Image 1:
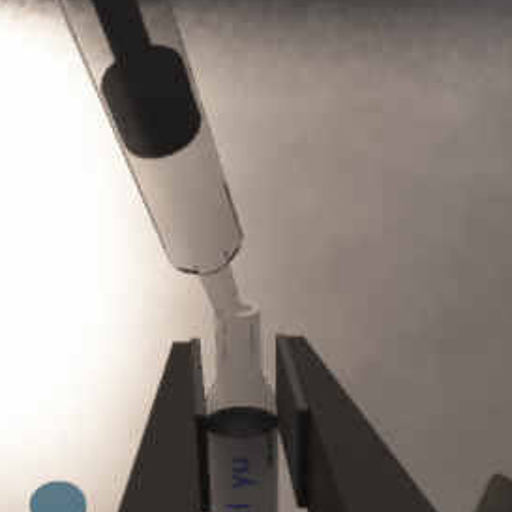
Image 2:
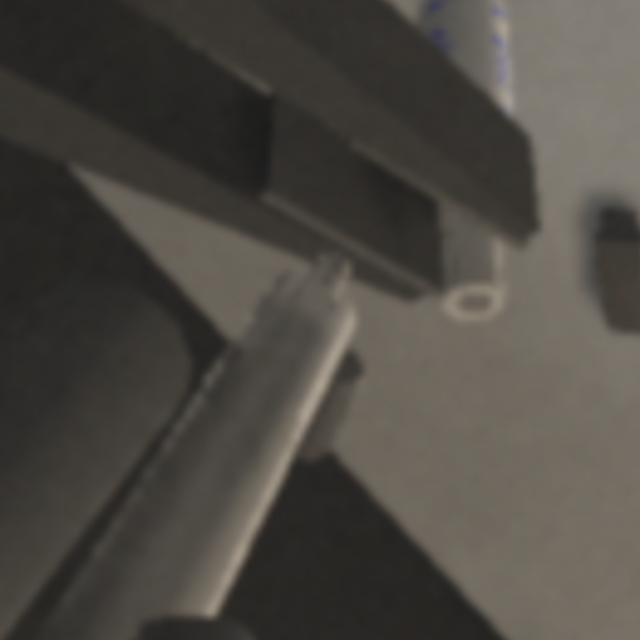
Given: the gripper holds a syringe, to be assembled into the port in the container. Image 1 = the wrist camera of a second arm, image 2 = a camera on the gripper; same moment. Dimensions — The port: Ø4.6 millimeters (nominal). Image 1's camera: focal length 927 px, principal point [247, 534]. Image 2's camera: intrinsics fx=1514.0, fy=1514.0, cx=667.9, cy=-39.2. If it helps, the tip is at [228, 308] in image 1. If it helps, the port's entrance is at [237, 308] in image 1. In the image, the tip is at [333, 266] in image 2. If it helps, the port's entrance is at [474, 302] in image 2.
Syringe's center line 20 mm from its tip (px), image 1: [184, 189]
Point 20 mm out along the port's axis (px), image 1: [233, 170]
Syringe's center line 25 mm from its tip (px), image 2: [272, 375]
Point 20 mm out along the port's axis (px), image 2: [481, 458]
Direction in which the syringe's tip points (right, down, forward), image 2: [0.00, -0.18, 0.98]
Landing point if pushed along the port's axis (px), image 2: [335, 201]
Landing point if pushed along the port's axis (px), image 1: [230, 372]

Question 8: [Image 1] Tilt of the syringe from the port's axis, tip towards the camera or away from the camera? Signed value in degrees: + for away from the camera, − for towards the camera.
32.4

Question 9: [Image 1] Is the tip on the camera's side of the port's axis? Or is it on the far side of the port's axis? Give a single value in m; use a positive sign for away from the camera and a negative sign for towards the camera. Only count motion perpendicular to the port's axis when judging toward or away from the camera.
-0.0256

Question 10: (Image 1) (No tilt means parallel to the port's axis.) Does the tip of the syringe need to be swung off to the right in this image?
No.

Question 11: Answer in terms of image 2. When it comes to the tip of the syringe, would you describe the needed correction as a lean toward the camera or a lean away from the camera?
Toward

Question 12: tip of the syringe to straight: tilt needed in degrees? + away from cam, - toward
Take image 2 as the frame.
-33.2°

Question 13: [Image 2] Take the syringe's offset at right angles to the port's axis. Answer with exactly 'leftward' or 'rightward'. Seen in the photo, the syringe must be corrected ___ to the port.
rightward

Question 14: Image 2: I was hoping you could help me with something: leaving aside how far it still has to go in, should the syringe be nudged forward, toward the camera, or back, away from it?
back

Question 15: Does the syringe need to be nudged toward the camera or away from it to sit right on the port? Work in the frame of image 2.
Away from it
